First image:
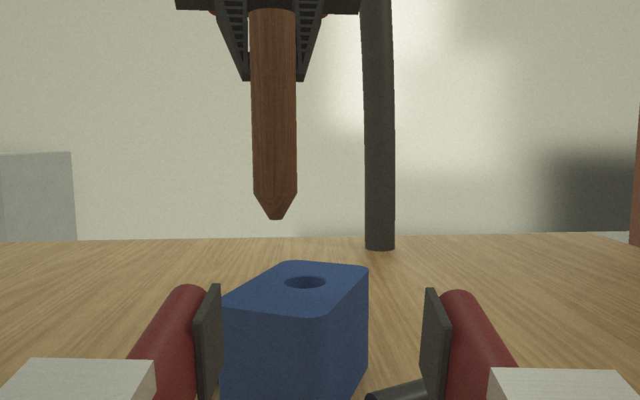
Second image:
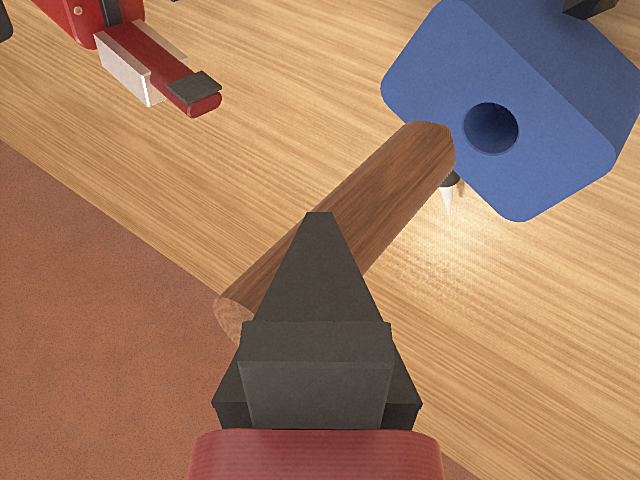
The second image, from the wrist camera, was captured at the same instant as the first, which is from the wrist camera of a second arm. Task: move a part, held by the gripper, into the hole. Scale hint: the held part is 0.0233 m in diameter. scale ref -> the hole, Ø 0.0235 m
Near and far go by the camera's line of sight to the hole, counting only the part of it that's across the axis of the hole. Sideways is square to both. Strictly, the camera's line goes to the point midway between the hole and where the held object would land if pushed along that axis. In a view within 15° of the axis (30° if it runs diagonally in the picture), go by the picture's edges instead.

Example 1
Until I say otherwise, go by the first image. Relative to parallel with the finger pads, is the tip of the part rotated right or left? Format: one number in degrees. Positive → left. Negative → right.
0
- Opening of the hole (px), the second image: [489, 129]
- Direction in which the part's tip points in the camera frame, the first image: [0.01, 0.99, 0.13]
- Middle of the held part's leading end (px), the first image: [275, 219]
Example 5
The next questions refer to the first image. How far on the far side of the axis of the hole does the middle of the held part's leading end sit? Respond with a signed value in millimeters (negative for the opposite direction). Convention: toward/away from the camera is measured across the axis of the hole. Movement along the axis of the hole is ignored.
-8
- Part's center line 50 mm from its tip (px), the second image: [368, 209]
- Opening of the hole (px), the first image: [304, 281]
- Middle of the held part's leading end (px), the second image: [442, 133]
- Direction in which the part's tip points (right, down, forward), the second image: [0.59, -0.59, 0.56]
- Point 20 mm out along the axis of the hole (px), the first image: [304, 246]
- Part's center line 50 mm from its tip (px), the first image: [274, 124]
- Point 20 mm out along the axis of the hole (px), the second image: [469, 152]
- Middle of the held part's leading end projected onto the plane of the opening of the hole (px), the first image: [277, 286]
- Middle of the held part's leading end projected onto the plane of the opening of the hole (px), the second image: [483, 90]
